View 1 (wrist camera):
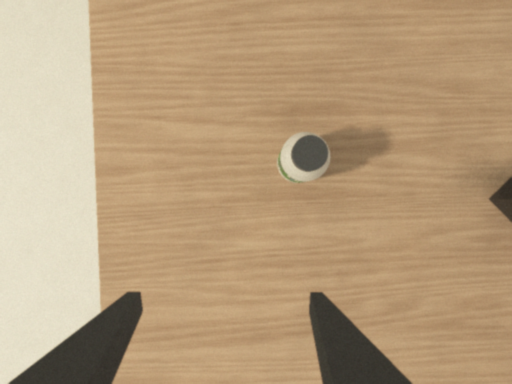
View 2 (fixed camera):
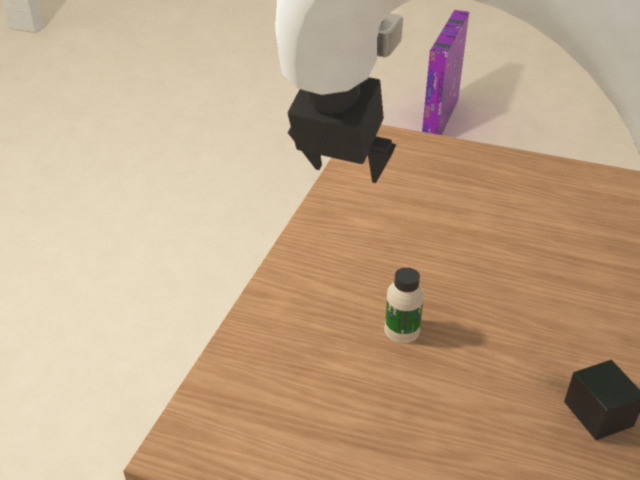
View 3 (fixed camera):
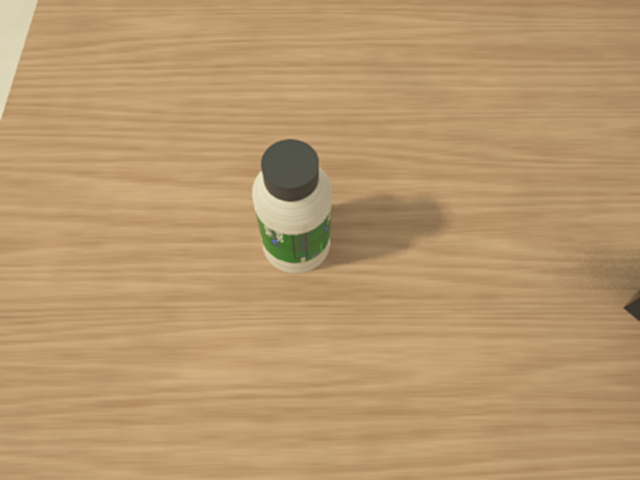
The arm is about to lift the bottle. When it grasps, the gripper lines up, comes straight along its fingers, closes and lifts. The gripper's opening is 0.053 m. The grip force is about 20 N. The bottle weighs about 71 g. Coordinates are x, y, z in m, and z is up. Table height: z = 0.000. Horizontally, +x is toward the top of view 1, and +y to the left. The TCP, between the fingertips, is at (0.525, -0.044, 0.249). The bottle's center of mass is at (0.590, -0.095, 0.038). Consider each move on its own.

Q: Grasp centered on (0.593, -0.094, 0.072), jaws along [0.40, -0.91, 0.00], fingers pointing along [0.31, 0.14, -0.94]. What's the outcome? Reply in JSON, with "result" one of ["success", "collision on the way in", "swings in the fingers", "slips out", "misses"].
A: {"result": "success"}

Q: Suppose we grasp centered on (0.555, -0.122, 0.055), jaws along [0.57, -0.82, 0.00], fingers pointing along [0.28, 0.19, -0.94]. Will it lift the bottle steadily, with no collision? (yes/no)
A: no

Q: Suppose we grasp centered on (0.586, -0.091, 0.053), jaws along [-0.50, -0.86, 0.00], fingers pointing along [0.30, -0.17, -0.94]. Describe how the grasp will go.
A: It's held firmly, and lifts cleanly.

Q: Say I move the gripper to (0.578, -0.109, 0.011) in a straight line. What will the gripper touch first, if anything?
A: The bottle

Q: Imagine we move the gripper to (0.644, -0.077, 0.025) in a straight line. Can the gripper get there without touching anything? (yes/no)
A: no

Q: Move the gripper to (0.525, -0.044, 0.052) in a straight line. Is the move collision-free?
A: Yes

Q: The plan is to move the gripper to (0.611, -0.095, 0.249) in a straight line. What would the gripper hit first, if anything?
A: Nothing

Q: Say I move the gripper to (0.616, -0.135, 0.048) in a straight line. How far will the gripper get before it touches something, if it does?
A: About 0.192 m
